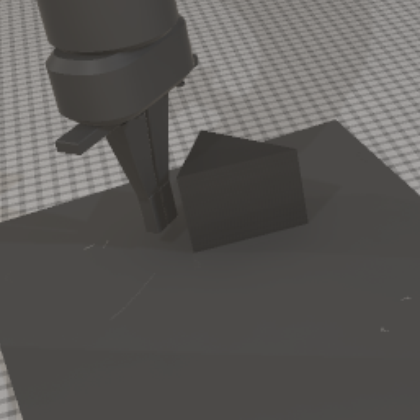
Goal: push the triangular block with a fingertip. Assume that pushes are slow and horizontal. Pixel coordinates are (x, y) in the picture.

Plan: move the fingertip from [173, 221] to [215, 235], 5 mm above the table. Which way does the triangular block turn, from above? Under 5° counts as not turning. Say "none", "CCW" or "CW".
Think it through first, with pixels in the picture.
In the picture, it goes mostly right.
The center of mass is at [232, 189]. Projected to the push's height, it's at [237, 217].
The push's line passes below the center of mass.
Pushing right, below the center of mass, turns it counterclockwise.
Answer: CCW
